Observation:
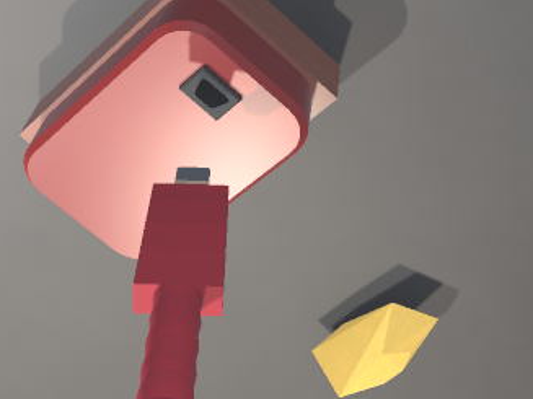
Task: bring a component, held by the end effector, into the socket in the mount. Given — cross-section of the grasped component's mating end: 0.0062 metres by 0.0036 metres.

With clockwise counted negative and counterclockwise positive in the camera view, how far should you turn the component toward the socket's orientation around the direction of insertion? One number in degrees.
-41.8°
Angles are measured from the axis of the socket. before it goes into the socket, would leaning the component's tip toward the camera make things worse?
no
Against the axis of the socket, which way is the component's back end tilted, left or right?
Right
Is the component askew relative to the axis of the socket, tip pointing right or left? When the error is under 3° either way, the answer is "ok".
Left
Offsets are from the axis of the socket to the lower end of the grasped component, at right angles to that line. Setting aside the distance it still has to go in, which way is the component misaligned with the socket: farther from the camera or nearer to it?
Farther
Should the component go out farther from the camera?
No
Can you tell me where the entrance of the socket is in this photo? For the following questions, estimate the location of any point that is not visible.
(209, 95)
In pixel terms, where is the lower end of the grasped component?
(193, 175)
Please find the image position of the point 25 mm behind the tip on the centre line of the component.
(182, 261)
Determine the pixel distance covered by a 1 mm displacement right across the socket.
5.2
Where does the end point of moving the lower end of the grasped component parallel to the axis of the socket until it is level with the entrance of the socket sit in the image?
(204, 138)
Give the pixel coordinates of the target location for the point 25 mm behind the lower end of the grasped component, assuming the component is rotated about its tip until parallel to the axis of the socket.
(163, 276)
